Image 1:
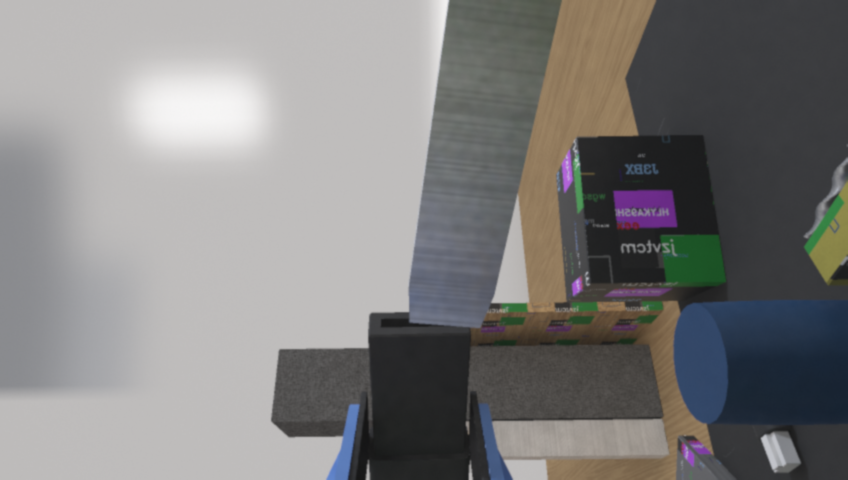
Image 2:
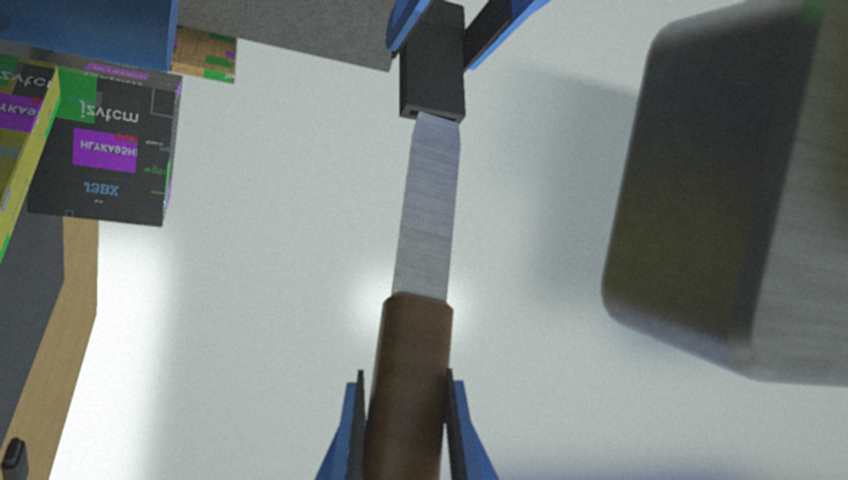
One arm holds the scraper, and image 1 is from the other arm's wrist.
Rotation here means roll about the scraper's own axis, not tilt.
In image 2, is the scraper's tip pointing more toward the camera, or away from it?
Away
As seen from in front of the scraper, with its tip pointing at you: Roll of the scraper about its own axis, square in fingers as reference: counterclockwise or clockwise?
Counterclockwise
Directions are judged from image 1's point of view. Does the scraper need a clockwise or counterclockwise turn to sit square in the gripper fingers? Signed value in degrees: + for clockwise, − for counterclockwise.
-19
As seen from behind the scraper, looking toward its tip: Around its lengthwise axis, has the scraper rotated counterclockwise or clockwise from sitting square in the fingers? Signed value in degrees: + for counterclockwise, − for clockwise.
-19
